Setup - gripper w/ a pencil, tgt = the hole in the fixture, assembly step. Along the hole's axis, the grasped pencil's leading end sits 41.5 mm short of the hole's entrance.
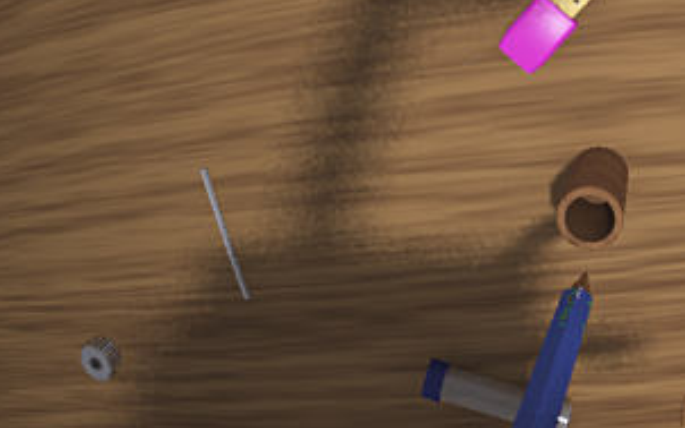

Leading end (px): (585, 274)
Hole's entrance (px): (589, 219)
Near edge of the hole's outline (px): (594, 195)
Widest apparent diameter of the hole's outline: 51 px
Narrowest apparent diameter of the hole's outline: 47 px
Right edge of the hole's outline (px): (614, 224)
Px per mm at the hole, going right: 3.0
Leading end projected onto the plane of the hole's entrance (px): (595, 220)
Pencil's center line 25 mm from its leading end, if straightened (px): (578, 315)
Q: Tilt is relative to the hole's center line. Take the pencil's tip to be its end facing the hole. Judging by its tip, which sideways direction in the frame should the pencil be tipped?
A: Left
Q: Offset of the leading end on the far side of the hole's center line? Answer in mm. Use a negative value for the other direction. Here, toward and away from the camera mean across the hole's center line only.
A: 0.1
